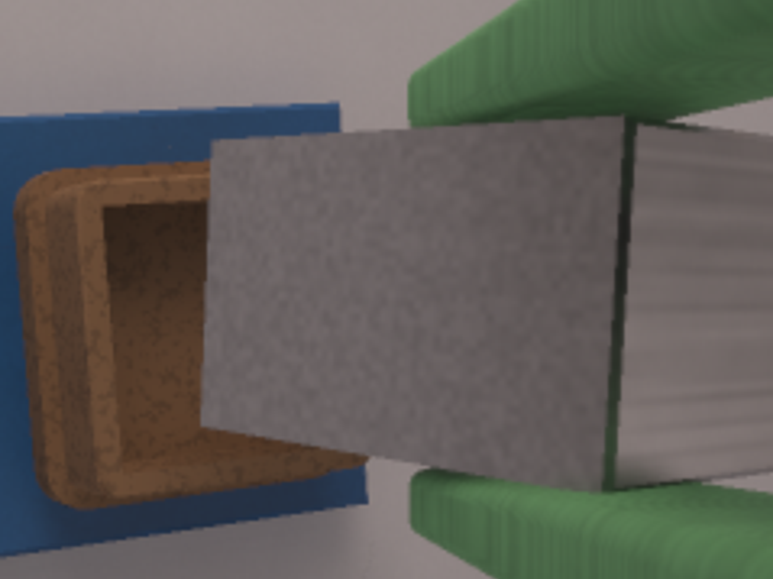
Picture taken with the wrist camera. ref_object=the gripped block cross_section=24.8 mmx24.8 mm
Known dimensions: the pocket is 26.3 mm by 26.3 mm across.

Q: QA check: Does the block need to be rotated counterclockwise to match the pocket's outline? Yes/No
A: Yes

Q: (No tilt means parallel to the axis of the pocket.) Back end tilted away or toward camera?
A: away

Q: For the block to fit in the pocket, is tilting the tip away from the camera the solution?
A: Yes

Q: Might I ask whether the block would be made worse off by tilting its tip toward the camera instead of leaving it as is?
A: Yes

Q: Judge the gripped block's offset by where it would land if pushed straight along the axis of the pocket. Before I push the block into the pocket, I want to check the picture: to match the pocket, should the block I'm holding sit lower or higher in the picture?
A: lower

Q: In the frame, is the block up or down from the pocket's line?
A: It's up from the line in the frame.

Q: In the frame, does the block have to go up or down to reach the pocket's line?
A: It has to go down in the frame.

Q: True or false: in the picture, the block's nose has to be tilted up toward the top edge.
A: False

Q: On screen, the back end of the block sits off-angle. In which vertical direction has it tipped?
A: Down

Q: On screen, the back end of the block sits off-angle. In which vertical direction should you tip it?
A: Up
